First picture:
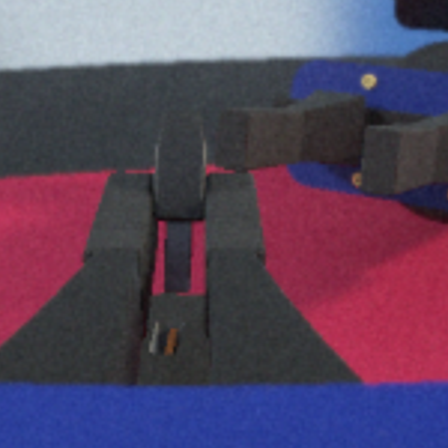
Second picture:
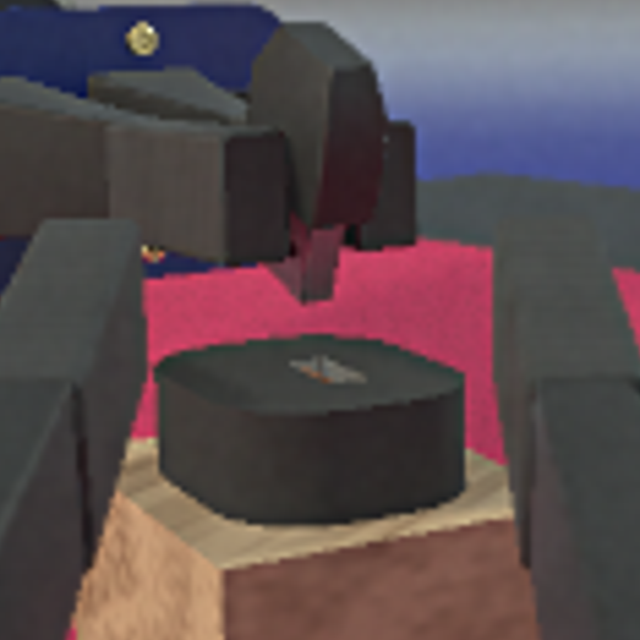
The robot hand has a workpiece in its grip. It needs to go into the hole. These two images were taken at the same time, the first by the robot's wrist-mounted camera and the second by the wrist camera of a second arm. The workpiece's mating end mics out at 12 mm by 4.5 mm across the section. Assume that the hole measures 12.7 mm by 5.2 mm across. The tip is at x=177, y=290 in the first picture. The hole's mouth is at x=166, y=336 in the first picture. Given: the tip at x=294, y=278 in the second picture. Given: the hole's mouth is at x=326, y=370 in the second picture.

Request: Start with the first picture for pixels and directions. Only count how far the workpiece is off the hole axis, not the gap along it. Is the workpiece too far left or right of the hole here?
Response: right

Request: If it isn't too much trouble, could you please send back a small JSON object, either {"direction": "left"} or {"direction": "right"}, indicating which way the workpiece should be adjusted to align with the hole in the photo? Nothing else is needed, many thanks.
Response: {"direction": "left"}

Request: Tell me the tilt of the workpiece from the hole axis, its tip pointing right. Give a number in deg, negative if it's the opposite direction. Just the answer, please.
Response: -3

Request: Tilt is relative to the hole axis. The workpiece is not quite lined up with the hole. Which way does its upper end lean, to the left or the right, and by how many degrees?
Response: To the right, 3°

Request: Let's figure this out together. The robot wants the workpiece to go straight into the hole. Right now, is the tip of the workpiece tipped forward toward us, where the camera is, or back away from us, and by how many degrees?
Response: Forward toward us, 22 degrees.

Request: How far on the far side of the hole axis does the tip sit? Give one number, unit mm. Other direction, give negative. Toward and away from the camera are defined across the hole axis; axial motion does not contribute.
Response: -3
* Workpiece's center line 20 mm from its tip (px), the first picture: x=181, y=176
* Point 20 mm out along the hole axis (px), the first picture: x=163, y=235
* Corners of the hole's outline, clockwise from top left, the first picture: x=156, y=320, x=183, y=321, x=177, y=354, x=148, y=353
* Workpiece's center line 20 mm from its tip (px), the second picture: x=314, y=130
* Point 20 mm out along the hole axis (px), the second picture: x=322, y=207
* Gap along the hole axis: 11 mm
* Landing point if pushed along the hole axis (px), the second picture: x=296, y=367
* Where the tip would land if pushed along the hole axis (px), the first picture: x=178, y=345

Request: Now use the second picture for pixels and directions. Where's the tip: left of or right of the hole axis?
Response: Left

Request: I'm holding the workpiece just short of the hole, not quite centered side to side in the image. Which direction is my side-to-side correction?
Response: Rightward.

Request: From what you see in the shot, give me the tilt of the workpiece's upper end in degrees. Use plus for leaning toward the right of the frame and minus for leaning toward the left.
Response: 8°

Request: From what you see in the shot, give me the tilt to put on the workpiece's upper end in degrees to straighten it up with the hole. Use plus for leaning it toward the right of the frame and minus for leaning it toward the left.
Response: -8°
